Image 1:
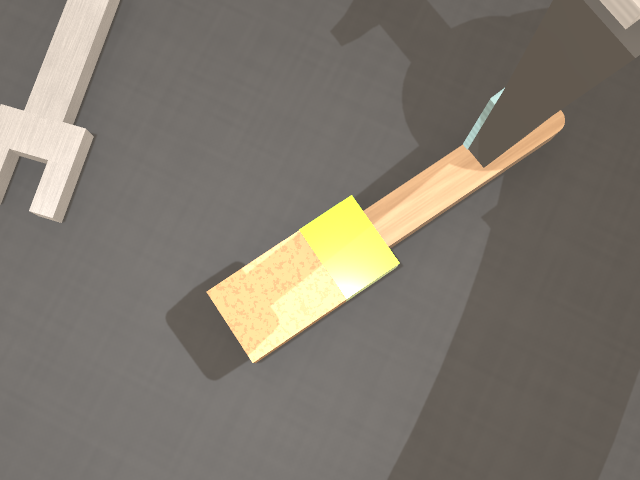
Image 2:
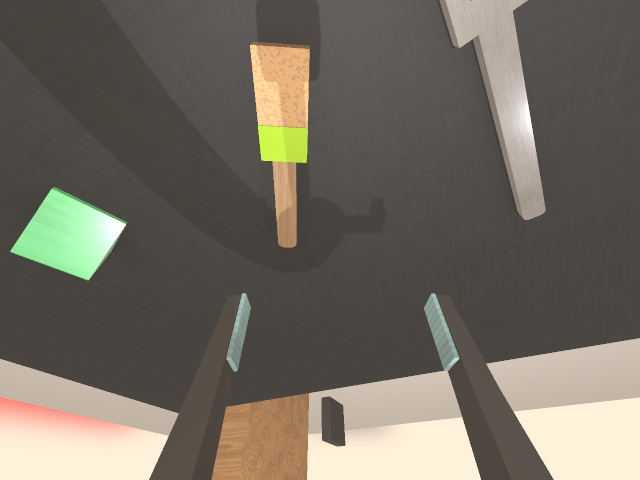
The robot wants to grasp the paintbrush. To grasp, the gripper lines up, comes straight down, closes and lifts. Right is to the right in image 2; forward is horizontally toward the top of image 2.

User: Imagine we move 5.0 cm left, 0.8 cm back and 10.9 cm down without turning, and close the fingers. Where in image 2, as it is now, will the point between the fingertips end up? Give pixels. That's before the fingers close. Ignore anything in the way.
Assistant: [270, 192]

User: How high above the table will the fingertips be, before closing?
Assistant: 1.5 cm

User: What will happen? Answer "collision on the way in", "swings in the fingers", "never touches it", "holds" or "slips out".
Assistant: never touches it
